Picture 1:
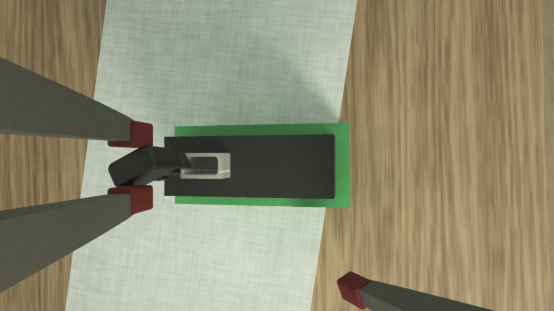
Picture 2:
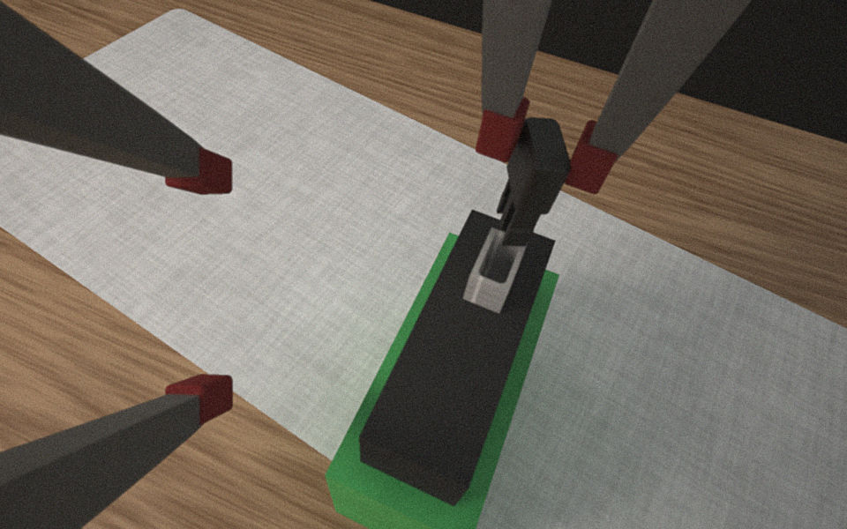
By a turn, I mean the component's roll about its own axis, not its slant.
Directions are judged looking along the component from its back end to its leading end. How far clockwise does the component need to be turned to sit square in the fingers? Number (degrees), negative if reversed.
26.6
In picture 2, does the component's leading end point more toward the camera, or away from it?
Away
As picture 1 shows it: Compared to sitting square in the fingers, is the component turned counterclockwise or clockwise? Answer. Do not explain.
Counterclockwise
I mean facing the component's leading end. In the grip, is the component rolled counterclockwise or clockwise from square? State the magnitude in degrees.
Clockwise, 26.6°
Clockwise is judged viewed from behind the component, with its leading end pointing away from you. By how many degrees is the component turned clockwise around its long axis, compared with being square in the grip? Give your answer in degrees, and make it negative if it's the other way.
-26.6
